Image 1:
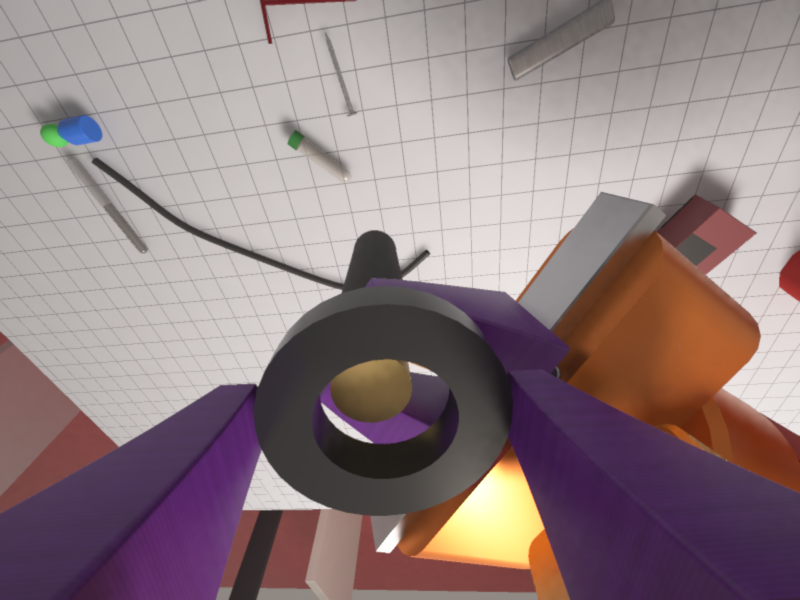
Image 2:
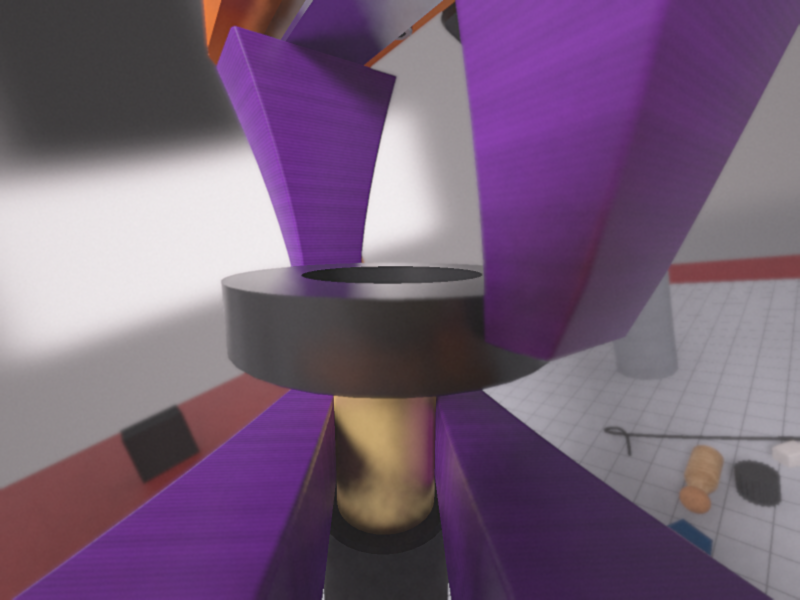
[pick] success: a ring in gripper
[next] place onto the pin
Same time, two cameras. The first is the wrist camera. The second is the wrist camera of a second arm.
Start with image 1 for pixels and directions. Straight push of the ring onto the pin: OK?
Yes. It's lined up and straight, so guide it straight on.
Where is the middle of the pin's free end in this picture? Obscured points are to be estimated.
[371, 389]
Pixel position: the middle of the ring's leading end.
[385, 392]
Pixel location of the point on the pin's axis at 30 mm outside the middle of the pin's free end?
[367, 536]
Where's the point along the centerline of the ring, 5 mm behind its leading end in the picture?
[385, 408]
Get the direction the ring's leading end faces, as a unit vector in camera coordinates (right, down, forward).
[-0.06, -0.36, 0.93]
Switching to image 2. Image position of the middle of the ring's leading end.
[392, 333]
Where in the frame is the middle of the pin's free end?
[384, 334]
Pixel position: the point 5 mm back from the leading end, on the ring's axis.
[392, 300]
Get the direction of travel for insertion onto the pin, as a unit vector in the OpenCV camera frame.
[0.00, 0.99, 0.17]
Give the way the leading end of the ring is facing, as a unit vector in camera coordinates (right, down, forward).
[0.00, 0.99, 0.17]
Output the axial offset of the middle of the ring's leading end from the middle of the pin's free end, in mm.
0.9 mm
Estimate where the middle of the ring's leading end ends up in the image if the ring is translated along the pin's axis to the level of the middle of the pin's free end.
[392, 338]
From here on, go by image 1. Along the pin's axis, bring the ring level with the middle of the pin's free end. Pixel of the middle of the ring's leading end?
[385, 390]
